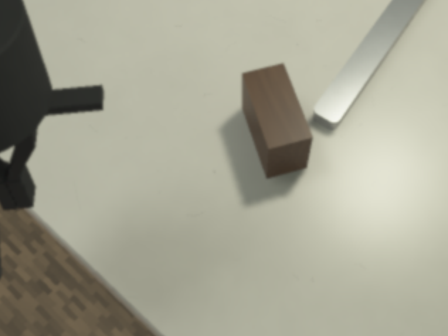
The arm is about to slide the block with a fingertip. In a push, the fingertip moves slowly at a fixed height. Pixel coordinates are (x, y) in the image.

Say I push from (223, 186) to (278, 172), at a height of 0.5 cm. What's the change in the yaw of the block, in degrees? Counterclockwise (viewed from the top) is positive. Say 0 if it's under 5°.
41
